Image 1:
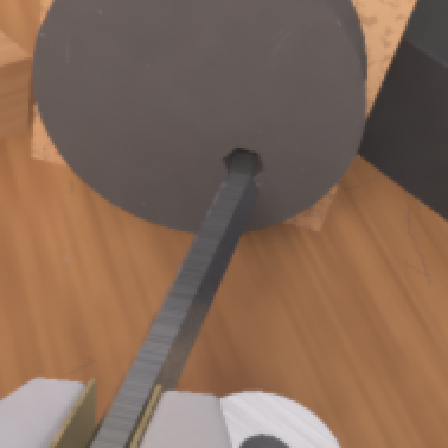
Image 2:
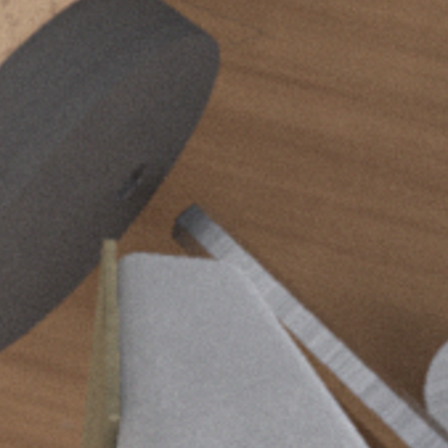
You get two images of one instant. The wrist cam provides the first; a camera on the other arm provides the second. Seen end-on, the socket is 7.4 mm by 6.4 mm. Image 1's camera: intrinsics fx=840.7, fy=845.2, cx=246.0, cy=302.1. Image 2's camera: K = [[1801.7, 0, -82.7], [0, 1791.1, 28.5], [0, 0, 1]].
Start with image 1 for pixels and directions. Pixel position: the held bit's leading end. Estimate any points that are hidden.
(240, 188)

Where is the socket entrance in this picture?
(243, 165)

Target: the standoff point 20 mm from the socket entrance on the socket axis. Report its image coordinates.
(229, 242)

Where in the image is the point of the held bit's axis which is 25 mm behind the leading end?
(200, 273)

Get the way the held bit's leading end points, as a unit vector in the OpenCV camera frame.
[0.22, -0.59, 0.78]

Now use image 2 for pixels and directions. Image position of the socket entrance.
(131, 183)

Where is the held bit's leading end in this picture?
(187, 217)

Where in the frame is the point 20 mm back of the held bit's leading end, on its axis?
(291, 318)

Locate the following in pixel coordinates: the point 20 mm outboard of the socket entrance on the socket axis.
(245, 273)

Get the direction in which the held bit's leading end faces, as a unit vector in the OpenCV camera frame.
[-0.60, -0.60, 0.54]

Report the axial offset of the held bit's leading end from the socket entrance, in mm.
9.6

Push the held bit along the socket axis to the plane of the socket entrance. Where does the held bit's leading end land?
(132, 175)

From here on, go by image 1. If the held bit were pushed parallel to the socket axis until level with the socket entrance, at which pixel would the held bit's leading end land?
(246, 153)

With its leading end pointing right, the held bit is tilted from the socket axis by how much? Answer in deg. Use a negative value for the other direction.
8

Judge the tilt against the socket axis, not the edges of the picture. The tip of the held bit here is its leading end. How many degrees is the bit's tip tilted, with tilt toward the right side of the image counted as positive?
8°

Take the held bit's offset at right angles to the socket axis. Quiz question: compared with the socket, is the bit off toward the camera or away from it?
Toward it

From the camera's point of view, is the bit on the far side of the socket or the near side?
The near side

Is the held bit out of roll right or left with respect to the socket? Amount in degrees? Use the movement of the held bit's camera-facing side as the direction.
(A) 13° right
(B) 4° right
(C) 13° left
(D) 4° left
C

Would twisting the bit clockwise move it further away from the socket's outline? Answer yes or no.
No

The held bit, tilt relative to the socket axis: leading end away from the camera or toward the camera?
Away

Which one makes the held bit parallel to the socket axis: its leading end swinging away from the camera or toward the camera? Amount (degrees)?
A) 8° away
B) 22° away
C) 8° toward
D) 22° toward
C

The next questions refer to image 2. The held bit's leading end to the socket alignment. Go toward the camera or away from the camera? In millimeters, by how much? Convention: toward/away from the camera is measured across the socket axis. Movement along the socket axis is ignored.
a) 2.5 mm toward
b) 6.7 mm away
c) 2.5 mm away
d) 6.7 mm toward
c

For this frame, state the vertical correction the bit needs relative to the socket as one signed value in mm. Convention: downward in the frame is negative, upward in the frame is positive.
-1.0 mm

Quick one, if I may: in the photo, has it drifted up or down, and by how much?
Up, 1.0 mm
